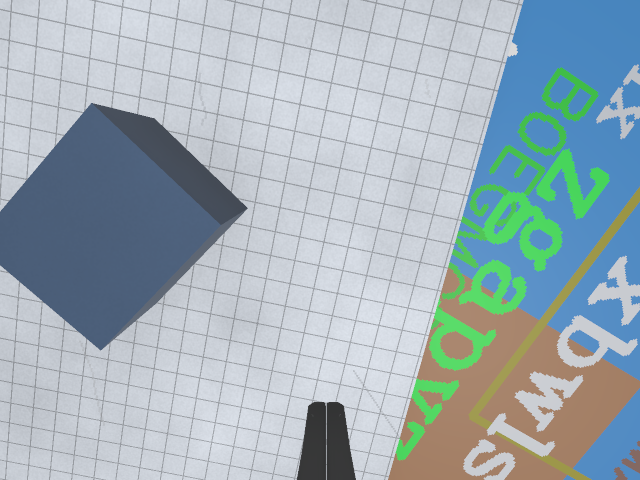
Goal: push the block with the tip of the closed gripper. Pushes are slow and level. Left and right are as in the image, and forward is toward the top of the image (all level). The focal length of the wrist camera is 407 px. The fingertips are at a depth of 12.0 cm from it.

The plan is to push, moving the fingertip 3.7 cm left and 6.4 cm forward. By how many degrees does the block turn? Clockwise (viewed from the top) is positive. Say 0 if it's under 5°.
-28

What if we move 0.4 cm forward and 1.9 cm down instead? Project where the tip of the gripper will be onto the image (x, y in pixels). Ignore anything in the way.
(326, 363)

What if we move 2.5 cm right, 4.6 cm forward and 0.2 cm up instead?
(419, 259)

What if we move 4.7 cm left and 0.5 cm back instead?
(170, 423)
